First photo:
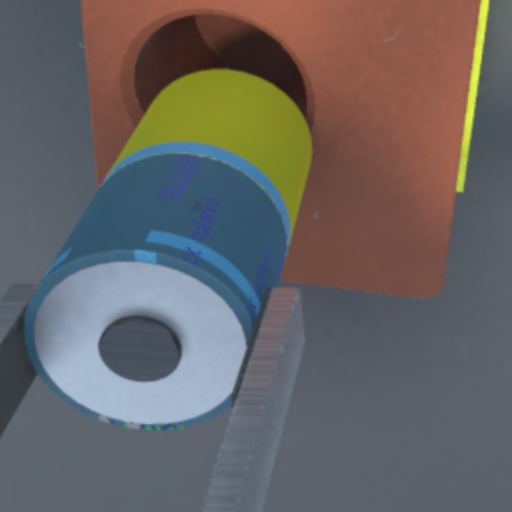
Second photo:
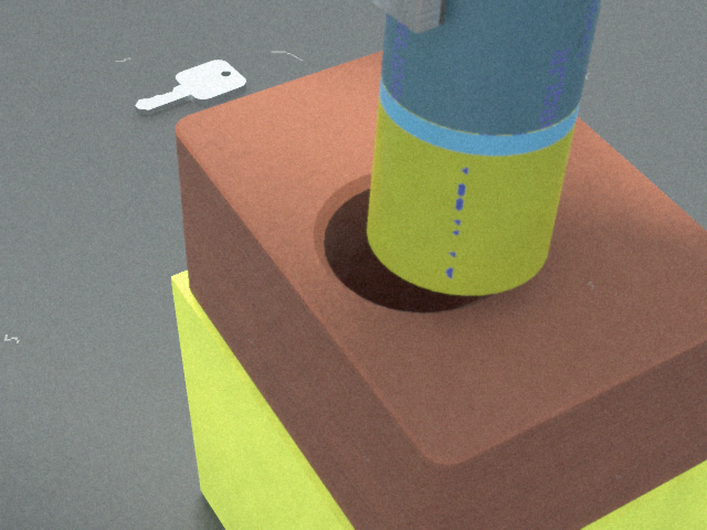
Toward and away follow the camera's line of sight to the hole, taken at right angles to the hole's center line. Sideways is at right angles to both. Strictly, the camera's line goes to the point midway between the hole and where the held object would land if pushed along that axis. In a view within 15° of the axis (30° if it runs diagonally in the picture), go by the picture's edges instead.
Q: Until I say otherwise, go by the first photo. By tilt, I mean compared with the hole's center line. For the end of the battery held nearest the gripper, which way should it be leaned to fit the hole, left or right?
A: left

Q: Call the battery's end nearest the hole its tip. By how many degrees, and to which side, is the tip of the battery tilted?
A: 2° to the left

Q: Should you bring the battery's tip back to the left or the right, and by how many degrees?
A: The right, 2°

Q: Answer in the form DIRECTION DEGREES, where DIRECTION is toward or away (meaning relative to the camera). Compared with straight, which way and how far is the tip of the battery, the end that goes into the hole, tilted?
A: away 5

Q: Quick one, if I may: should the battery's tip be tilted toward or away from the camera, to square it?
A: Toward

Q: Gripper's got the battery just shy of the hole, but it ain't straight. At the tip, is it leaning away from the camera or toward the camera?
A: Away

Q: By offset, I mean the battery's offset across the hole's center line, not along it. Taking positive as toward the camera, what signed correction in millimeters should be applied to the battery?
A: +5.4 mm

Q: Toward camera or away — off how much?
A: 5.4 mm away from the camera.

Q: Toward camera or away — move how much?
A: 5.4 mm toward the camera.

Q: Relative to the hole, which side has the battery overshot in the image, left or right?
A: Right
